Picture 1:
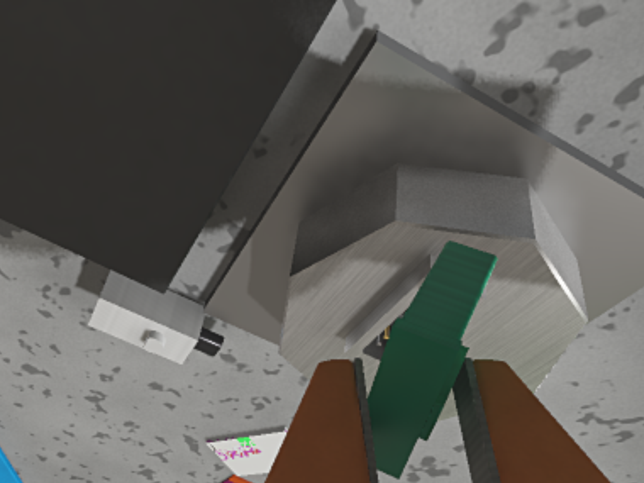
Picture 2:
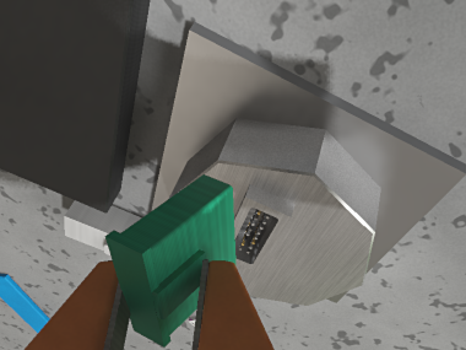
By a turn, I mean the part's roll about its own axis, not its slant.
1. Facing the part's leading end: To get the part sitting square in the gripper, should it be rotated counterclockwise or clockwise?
Clockwise
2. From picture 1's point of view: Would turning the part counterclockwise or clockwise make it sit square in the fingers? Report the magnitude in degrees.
Counterclockwise, 5°
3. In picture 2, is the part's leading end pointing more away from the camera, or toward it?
Away
